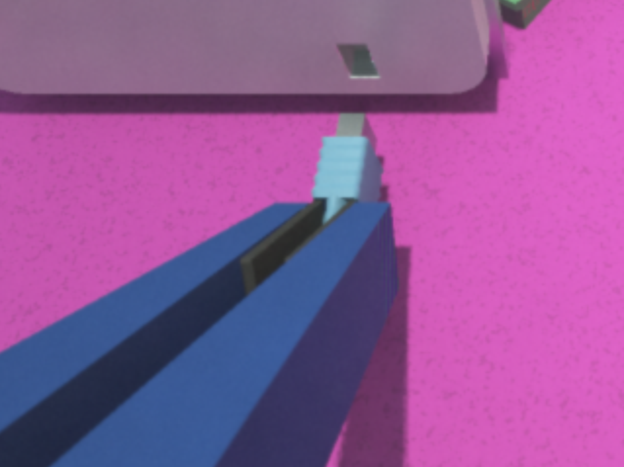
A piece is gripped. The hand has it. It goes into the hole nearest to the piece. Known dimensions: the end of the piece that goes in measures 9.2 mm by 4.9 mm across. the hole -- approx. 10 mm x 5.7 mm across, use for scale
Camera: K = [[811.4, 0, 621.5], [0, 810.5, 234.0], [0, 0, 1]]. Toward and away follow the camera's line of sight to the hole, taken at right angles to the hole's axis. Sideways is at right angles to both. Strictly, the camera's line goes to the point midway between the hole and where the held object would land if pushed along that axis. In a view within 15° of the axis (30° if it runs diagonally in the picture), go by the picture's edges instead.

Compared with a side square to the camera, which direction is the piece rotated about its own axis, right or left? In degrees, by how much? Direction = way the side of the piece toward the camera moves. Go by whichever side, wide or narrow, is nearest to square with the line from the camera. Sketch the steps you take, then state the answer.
Across its tip, its midline runs from (347, 125) to (370, 125)
Square to the camera, that would run from (347, 123) to (371, 128)
So it's rolled about 21° left
Answer: 21 degrees left

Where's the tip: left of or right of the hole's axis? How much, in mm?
2.4 mm right

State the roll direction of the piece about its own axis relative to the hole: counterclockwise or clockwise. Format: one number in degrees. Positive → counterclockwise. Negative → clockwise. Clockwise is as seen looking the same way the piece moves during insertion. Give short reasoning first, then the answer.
Across its tip, its midline runs from (347, 125) to (370, 125)
Matched to the hole, that would run from (347, 125) to (370, 125)
So it's rolled about 0°
Answer: 0

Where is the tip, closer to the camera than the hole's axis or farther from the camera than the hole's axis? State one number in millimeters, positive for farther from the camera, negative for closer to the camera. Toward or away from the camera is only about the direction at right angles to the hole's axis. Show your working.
Tip at (359, 125), hole at (357, 61)
Gap along the axis ≈ 10.8 mm
Pushed straight in, it lands at (366, 82)
Its miss has a component of 18.0 px farther from the camera
Scale that way ≈ 2.94 px/mm
Offset = 18.0 / 2.94 = 6.1 mm
Answer: +6.1

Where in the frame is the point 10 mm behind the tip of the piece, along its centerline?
(351, 168)

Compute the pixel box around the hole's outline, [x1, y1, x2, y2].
[335, 45, 378, 77]

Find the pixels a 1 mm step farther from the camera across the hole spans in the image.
3.0
